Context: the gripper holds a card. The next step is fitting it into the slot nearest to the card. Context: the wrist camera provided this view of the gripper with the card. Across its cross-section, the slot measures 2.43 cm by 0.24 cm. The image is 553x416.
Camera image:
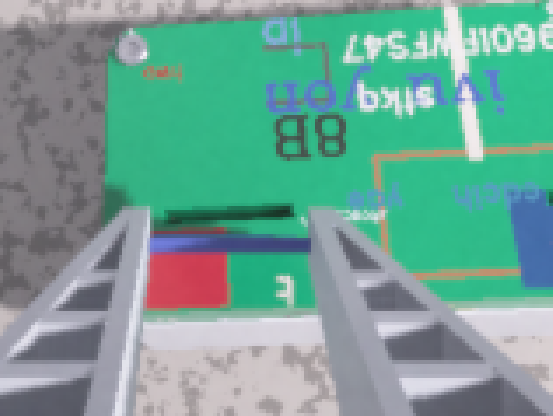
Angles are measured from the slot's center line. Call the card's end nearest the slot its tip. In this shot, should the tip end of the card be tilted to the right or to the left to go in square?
It should be tilted to the right.
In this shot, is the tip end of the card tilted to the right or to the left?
It's tilted to the left.
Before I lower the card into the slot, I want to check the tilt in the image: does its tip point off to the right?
No
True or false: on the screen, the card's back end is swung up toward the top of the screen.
False
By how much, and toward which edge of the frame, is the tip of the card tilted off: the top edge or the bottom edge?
10° toward the top edge
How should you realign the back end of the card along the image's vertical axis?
Tilt it up
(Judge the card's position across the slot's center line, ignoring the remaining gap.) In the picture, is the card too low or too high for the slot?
It's too low in the picture.
